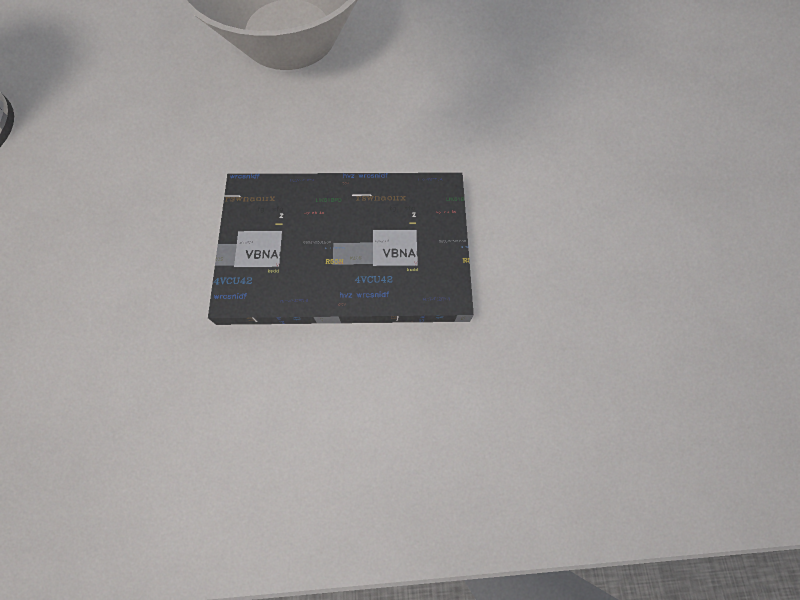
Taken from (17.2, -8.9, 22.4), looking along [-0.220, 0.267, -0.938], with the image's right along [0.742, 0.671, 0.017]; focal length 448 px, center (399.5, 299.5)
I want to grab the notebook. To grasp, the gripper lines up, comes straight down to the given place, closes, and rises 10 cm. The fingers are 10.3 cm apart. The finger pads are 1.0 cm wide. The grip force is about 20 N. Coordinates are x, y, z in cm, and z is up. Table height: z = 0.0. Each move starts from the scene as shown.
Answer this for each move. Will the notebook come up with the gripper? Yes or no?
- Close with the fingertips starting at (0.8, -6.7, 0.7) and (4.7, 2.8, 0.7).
No
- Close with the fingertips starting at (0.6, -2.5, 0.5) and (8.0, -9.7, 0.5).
Yes
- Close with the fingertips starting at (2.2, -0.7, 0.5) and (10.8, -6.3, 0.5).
Yes
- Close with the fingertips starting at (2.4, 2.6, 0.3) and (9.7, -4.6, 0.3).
No
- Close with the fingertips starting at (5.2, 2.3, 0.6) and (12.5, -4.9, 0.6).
Yes
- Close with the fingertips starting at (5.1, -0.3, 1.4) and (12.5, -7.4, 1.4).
No
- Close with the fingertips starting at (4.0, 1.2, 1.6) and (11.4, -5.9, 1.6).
No
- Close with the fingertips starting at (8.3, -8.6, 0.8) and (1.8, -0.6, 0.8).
Yes
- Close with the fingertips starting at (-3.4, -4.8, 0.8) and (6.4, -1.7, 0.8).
No
